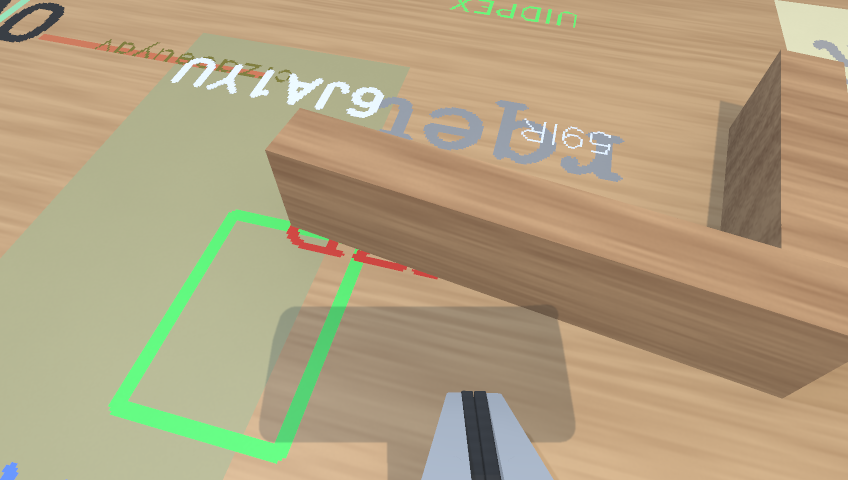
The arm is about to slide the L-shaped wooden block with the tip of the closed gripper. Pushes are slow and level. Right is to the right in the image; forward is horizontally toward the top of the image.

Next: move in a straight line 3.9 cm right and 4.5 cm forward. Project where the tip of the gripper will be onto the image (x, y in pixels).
(614, 227)

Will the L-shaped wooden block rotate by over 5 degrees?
No.
